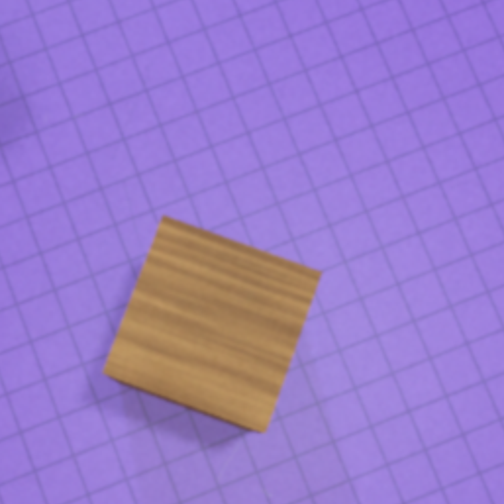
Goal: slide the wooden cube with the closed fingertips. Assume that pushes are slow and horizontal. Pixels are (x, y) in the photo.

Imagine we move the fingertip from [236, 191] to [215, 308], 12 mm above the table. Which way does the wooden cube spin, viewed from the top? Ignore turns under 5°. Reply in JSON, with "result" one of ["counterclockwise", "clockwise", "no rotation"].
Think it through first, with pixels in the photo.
In the photo, it goes mostly down.
The center of mass is at [210, 333]. Projected to the push's height, it's at [209, 338].
The push's line passes through the center of mass.
Pushing down, through the center of mass, slides it with almost no turn.
Answer: {"result": "no rotation"}
